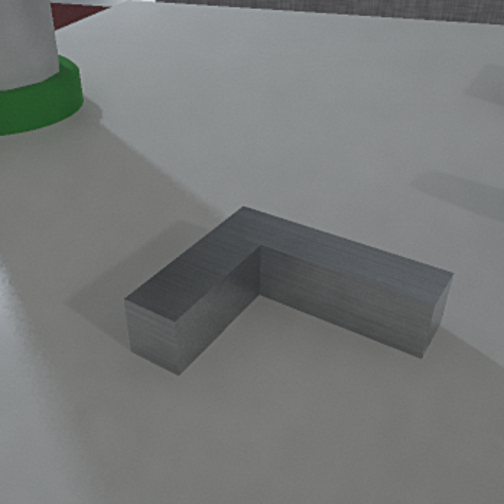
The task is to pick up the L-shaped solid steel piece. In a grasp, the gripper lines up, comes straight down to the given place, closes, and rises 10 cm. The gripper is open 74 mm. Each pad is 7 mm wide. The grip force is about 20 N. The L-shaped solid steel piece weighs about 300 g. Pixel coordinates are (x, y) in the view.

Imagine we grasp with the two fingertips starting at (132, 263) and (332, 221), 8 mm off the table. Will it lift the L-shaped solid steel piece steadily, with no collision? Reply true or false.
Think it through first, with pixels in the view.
Way in: clear.
The fingers overlap it by 12 mm from their tips.
They meet a corner or a slope.
That's too steep for friction to hold.
Answer: false
